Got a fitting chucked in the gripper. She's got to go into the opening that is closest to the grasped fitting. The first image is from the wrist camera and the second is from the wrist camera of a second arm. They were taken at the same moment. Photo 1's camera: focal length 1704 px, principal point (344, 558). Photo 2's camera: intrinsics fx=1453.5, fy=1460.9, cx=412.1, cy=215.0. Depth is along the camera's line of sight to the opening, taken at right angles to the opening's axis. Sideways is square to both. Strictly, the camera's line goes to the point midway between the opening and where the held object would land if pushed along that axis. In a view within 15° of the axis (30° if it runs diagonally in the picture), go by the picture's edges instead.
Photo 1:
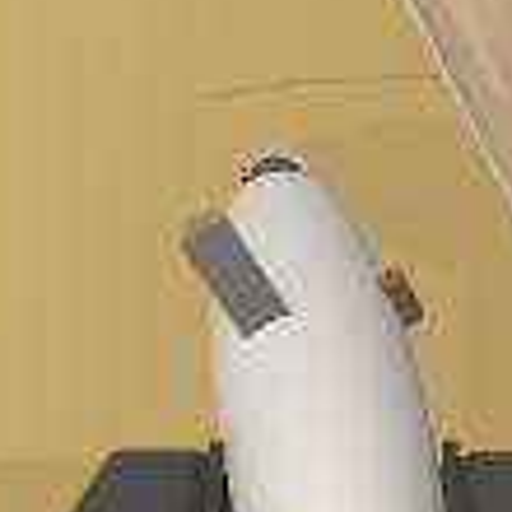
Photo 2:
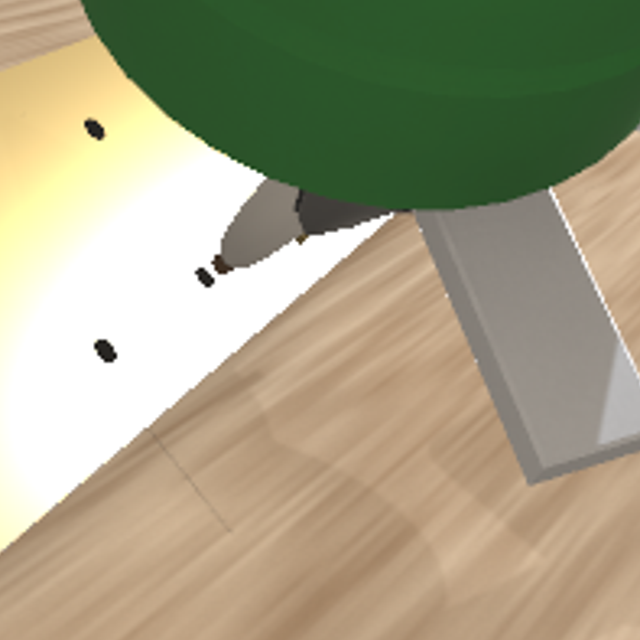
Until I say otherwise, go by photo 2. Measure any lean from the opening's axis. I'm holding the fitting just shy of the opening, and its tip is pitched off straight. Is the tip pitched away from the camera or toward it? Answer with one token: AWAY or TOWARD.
AWAY
